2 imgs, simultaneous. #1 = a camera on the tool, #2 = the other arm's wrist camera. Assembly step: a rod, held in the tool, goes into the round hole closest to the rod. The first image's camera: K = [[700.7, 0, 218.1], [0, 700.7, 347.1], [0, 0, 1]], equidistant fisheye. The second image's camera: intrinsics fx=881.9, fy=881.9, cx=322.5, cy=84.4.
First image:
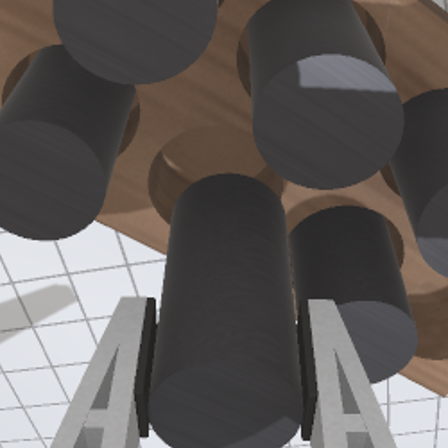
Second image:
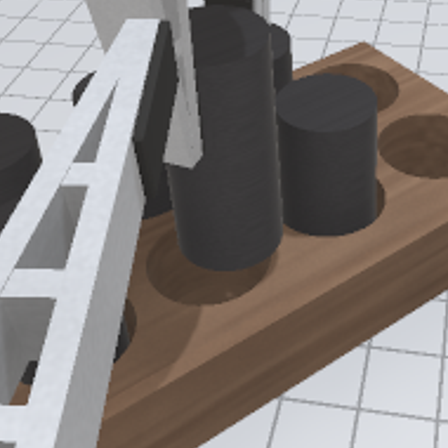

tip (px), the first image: [228, 222]
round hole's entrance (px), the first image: [215, 186]
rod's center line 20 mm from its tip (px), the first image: [227, 292]
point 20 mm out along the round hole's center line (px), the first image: [212, 249]
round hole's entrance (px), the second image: [208, 258]
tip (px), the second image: [230, 233]
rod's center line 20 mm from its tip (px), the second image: [222, 153]
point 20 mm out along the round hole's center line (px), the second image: [199, 182]
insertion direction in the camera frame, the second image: [0.02, 0.83, 0.55]
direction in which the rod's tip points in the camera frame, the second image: [0.02, 0.83, 0.55]
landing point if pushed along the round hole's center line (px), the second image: [233, 255]
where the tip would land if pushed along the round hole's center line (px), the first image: [228, 205]
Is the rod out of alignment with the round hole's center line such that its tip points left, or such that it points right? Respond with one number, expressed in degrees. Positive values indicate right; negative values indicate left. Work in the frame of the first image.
0
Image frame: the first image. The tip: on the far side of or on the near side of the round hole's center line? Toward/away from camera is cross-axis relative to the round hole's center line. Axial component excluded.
far side
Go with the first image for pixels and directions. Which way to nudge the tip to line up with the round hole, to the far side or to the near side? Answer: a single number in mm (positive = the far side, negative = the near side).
-4.1
